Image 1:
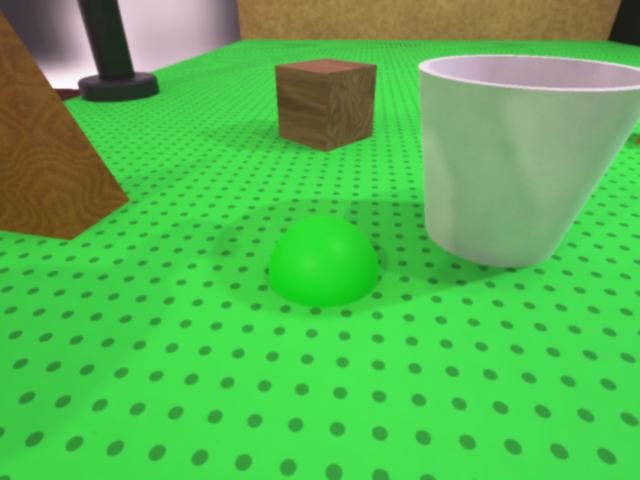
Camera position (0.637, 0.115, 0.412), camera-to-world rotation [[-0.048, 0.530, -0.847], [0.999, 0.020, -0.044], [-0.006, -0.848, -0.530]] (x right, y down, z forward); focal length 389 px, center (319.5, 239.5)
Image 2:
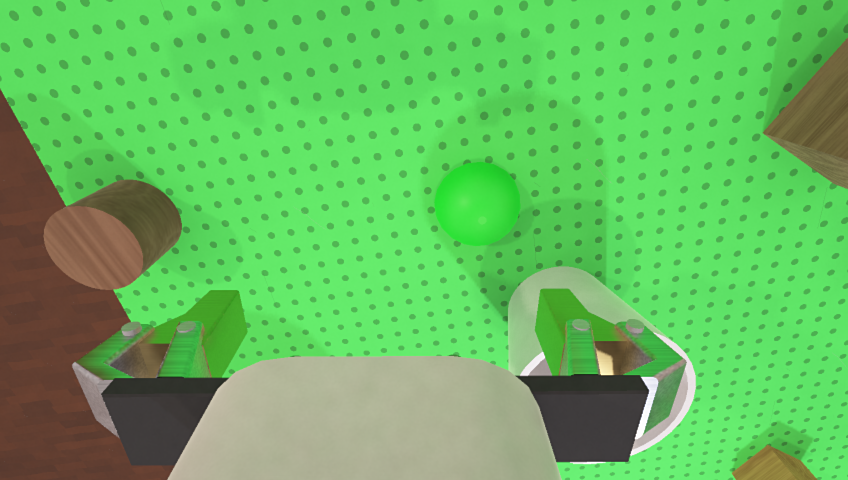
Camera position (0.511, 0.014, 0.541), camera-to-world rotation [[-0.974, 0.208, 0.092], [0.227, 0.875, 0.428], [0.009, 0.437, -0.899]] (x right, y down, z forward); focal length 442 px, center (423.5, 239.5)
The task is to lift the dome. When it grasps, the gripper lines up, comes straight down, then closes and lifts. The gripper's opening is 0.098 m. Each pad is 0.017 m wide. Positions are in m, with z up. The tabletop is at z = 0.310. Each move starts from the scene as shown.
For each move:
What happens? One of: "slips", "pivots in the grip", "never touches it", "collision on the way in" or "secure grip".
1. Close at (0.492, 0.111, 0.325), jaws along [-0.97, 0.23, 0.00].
slips
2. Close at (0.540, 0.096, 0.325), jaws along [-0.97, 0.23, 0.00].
collision on the way in
